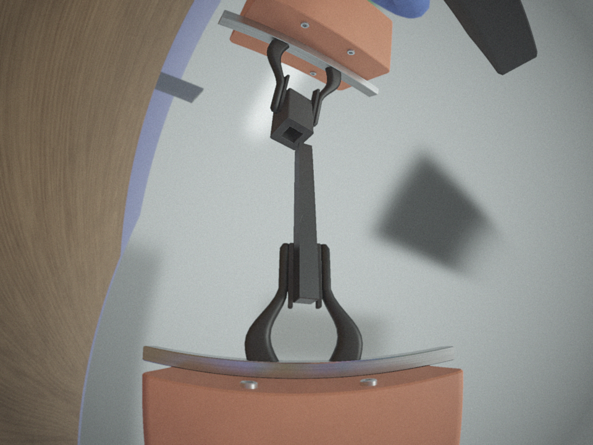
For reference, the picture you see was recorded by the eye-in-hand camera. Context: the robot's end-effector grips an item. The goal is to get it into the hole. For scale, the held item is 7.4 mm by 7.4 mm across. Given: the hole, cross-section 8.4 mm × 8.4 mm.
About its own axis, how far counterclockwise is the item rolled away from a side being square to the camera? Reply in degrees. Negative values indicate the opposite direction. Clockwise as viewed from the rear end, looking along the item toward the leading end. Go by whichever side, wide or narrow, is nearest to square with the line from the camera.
-21.3

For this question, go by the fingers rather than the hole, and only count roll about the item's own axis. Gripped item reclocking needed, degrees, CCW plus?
+16.5°

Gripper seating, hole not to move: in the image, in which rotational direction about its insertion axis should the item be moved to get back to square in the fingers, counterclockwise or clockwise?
Counterclockwise

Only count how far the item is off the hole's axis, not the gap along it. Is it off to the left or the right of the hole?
right

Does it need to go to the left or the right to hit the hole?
left

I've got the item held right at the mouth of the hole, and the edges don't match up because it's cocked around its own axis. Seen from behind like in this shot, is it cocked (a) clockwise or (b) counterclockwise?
b

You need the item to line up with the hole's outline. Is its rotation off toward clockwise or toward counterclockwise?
It's off toward counterclockwise.

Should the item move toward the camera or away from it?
toward

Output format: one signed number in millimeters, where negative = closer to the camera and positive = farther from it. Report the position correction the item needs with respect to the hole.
-5.0

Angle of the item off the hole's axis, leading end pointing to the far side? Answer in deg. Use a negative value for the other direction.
+4.6

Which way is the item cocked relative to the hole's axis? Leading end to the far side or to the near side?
far side

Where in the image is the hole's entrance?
(291, 135)

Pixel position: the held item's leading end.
(303, 148)

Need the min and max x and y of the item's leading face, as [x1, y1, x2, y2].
[294, 141, 312, 154]

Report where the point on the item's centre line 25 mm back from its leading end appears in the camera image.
(304, 181)

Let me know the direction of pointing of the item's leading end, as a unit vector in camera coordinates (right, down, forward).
[0.00, -0.83, 0.55]

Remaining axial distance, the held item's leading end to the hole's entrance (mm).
5.2 mm

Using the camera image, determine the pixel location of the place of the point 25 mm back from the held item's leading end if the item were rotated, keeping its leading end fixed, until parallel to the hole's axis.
(303, 184)

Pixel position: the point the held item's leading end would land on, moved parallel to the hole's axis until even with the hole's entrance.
(303, 141)
